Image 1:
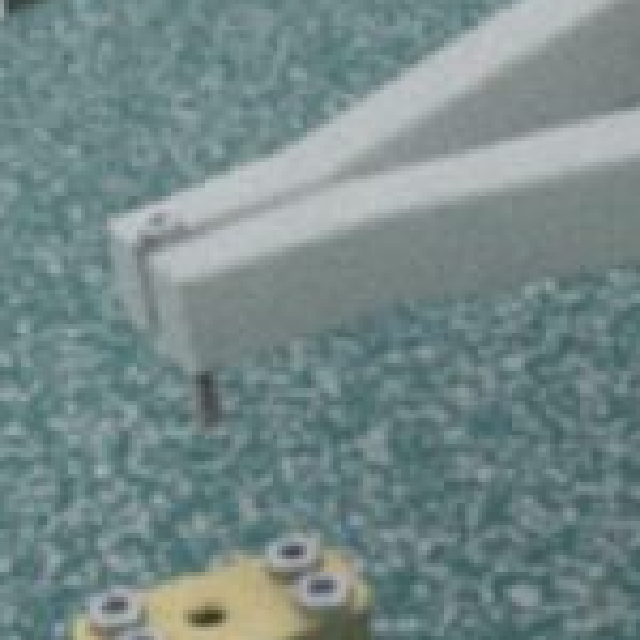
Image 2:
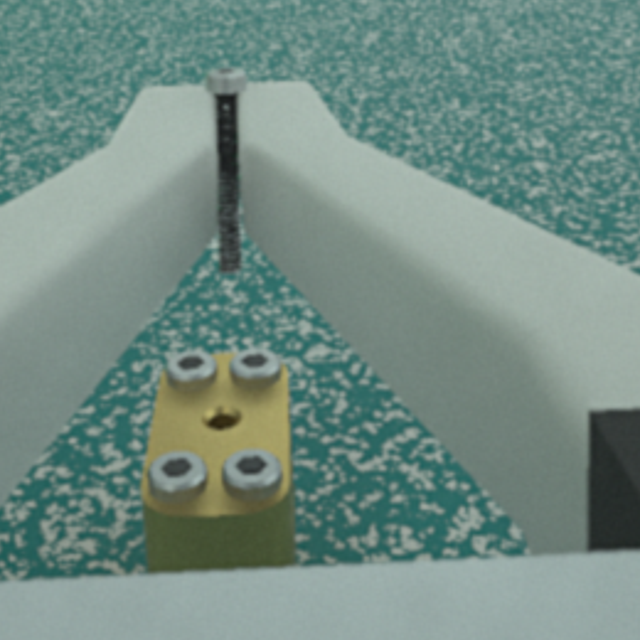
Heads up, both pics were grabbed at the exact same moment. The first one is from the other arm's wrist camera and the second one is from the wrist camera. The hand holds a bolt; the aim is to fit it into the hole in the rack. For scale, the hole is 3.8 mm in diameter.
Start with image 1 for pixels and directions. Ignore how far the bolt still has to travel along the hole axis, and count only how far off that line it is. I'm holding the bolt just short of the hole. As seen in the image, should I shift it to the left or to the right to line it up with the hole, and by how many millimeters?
To the left, 3.6 mm
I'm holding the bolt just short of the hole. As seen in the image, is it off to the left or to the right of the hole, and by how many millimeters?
To the right, 3.6 mm
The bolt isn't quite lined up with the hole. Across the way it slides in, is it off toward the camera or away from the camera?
away
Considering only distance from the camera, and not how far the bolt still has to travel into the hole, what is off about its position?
It is too far from the camera
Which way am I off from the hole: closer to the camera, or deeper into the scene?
Deeper into the scene.
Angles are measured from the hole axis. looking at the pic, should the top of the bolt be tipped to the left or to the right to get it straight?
right
